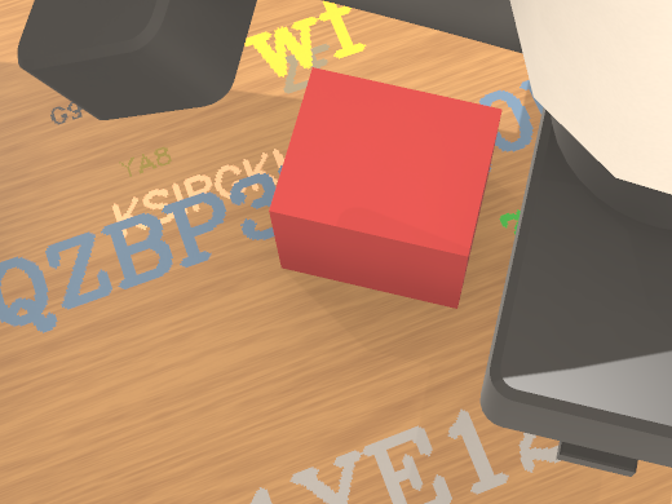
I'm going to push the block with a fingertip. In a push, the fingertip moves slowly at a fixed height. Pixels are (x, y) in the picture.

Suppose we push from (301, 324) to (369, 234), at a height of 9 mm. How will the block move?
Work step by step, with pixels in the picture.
In the picture, it goes mostly up.
The center of mass is at (387, 191). Projected to the push's height, it's at (386, 209).
The push's line passes through the center of mass.
Pushing up, through the center of mass, slides it with almost no turn.
Answer: It slides along with almost no turn.
